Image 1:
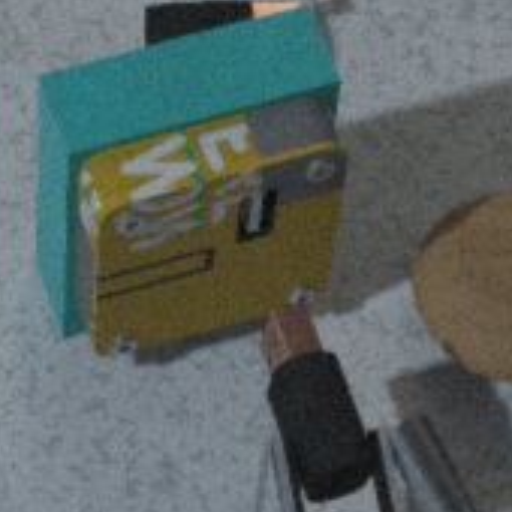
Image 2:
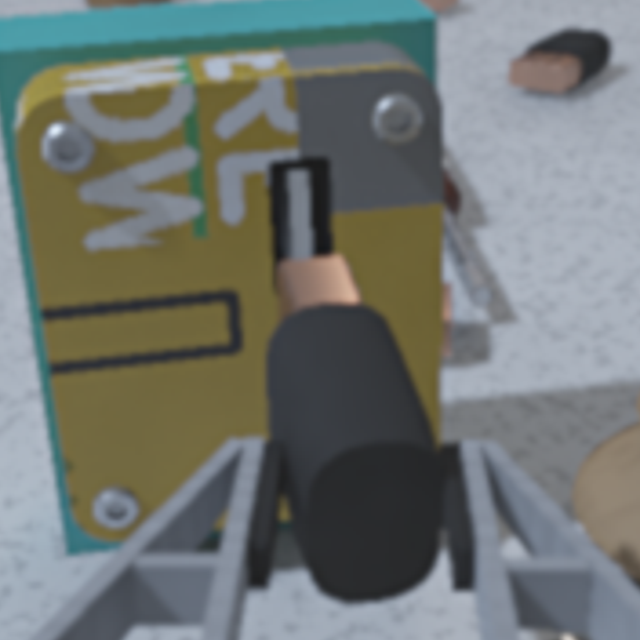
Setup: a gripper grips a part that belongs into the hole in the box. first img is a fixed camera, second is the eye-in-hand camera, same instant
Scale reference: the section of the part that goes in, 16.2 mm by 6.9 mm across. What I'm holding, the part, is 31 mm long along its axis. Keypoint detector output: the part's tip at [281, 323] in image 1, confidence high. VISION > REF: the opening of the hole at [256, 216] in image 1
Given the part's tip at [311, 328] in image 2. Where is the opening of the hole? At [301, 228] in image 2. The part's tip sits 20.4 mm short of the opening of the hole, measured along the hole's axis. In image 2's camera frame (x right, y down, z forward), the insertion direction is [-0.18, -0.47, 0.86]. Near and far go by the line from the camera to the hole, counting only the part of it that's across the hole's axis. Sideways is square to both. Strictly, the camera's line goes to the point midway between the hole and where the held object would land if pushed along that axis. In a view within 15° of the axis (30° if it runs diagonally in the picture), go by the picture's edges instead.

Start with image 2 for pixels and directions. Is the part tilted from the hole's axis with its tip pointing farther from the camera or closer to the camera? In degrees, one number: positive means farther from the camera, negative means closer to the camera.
-6
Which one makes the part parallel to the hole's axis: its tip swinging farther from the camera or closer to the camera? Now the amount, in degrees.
farther, 6°
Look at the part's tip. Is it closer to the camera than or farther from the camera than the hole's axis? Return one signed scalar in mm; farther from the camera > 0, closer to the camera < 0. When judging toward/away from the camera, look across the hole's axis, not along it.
1.7
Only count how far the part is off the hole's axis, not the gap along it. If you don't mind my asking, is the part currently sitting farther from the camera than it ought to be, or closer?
farther
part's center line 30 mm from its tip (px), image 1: [338, 476]
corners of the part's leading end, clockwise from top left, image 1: [268, 309], [306, 299], [294, 336], [258, 346]
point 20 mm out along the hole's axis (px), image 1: [295, 310]
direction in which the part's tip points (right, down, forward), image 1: [-0.31, -0.87, 0.40]
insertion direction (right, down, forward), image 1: [-0.31, -0.82, 0.49]
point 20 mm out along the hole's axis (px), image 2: [334, 300]
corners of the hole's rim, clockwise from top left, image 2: [266, 160], [330, 154], [335, 291], [274, 298]
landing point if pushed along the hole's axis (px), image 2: [281, 252]
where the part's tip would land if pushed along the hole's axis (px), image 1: [243, 227]
